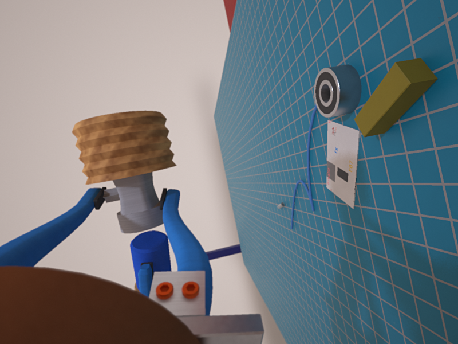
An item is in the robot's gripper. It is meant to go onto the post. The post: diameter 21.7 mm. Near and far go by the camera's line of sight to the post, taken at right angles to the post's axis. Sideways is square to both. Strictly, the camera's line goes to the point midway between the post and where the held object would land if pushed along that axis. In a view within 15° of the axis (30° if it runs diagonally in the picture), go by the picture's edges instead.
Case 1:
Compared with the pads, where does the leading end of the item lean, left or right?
Right
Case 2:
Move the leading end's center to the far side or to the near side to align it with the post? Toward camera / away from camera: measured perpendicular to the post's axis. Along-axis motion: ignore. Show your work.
Leading end at (145, 224), post at (149, 239)
Gap along the axis ≈ 9.1 mm
Pushed straight on, it lands at (147, 238)
Its miss has a component of 1.8 px to the far side
Scale that way ≈ 0.94 px/mm
Offset = 1.8 / 0.94 = 1.9 mm
Answer: Near side
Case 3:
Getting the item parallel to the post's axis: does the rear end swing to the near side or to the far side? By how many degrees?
17 degrees to the near side
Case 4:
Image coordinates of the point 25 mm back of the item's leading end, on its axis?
(135, 183)
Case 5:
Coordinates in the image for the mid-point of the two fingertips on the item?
(135, 191)
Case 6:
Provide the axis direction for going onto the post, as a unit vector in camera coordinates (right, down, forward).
[0.01, 0.94, 0.35]
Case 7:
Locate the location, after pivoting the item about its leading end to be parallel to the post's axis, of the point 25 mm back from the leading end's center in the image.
(140, 185)
